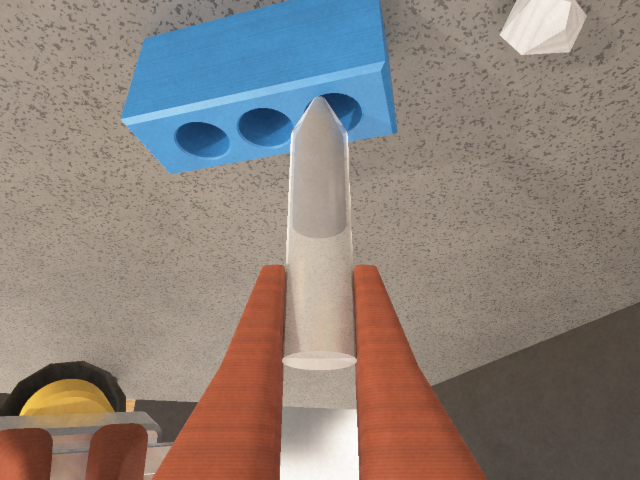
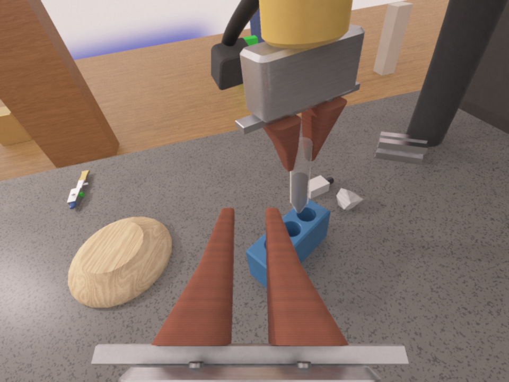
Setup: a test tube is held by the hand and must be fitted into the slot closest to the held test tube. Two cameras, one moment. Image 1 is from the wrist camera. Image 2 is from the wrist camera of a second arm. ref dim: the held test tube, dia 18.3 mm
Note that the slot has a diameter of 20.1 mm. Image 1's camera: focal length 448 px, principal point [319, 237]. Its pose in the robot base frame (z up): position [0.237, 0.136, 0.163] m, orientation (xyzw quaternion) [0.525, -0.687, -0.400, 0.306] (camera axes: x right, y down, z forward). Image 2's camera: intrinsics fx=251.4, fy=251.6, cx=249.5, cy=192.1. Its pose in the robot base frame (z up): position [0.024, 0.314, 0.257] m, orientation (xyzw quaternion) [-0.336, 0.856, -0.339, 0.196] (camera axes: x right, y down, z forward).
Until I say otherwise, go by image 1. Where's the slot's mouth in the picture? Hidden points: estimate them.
[333, 116]

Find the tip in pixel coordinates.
[319, 101]

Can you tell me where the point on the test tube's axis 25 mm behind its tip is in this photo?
[319, 158]

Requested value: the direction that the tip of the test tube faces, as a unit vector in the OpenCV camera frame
[0.00, -0.87, 0.49]

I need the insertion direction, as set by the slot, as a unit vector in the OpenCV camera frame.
[0.00, -0.87, 0.49]

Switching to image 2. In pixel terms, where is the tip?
[298, 211]

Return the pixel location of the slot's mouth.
[306, 213]

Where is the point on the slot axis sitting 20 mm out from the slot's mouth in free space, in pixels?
[307, 201]

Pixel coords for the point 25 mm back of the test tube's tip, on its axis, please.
[299, 195]

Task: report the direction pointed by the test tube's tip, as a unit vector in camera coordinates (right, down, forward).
[0.11, 0.71, 0.69]

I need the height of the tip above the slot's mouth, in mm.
0

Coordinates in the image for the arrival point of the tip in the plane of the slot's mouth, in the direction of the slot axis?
[298, 211]

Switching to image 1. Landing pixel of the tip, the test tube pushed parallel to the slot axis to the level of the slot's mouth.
[319, 101]

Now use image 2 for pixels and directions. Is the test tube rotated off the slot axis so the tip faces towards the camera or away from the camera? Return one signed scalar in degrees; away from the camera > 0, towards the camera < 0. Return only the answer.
0.0

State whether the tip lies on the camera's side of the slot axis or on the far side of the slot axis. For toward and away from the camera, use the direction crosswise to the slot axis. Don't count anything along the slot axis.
far side

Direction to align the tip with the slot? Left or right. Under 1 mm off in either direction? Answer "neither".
right

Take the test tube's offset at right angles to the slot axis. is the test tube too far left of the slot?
yes

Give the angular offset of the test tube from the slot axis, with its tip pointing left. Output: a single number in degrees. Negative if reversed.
0.0

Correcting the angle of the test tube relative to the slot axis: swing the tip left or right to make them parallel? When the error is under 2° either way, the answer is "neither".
neither
